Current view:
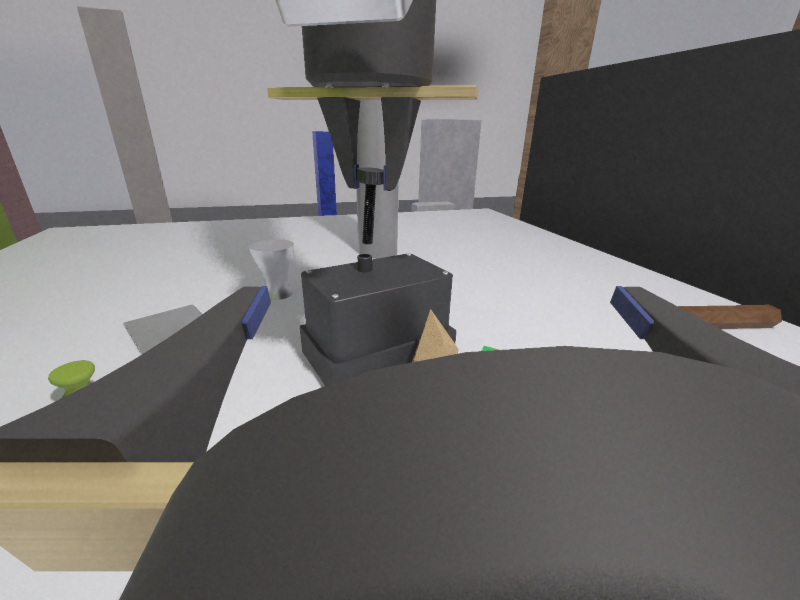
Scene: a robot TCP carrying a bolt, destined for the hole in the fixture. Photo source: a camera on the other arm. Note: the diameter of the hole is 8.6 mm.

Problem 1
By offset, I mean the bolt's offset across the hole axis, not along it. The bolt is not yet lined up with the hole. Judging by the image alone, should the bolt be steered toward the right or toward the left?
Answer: Toward the left

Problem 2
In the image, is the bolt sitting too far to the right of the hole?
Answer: Yes

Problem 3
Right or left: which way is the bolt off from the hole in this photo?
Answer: It's off to the right.

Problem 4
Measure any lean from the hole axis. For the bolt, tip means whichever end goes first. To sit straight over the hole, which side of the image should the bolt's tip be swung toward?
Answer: Right

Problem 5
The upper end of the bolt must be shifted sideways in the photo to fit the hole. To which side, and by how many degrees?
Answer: Left, 4°
